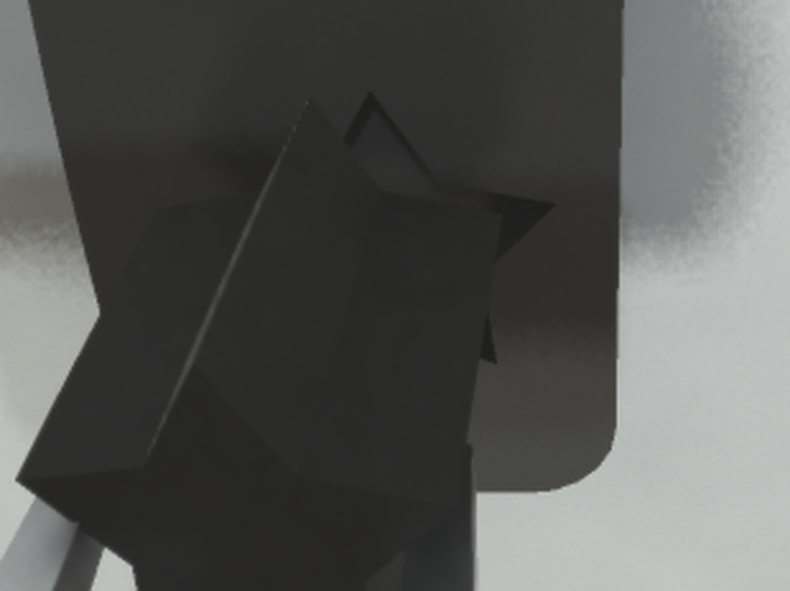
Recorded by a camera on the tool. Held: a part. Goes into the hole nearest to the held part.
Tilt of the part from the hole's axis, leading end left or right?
Right
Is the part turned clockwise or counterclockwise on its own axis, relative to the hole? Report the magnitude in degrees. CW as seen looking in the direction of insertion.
0°
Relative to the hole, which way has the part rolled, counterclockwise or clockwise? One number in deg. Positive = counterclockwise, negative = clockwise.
0
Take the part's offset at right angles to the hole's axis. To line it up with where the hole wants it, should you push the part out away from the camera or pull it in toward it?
Push out
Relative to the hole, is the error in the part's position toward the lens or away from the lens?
Toward the lens
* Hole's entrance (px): x=385, y=250
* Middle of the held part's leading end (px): x=330, y=260
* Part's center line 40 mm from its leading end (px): x=249, y=510
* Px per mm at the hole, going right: 8.3
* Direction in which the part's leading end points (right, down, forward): [0.01, -0.54, 0.84]
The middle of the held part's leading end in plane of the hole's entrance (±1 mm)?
No
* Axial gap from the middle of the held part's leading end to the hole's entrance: 7.7 mm
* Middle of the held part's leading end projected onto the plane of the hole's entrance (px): x=341, y=222
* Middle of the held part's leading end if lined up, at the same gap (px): x=377, y=289
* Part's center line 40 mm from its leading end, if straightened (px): x=264, y=516
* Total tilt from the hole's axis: 2°
